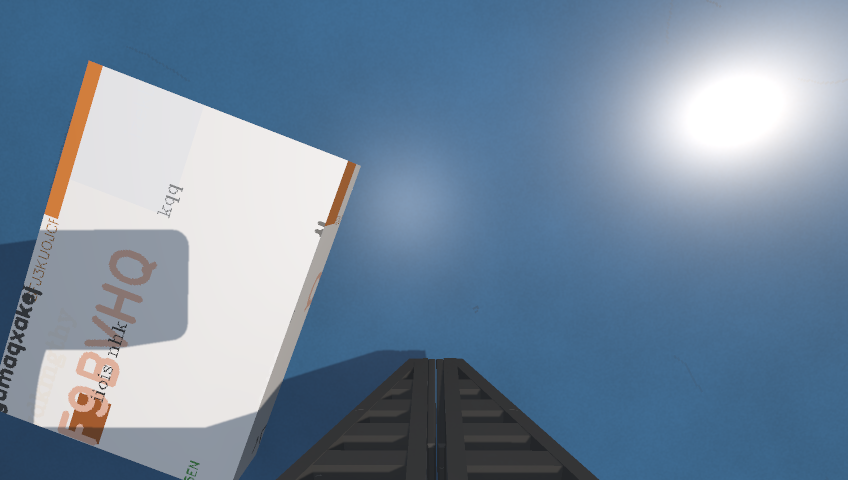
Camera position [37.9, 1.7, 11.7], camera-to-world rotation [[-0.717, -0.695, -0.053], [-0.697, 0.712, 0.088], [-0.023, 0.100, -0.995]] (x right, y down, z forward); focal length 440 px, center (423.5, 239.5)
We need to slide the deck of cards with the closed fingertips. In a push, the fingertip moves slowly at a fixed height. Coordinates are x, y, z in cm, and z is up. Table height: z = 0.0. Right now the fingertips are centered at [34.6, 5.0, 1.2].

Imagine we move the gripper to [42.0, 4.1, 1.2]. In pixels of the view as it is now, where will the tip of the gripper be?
[241, 144]

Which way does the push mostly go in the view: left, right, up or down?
up

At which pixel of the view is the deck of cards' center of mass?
[182, 281]

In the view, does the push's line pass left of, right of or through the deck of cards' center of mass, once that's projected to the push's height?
Right of it

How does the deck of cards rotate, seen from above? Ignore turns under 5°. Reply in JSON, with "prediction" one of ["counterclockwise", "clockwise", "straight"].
{"prediction": "counterclockwise"}

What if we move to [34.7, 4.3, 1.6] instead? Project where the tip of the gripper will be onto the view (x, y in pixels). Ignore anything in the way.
[455, 366]
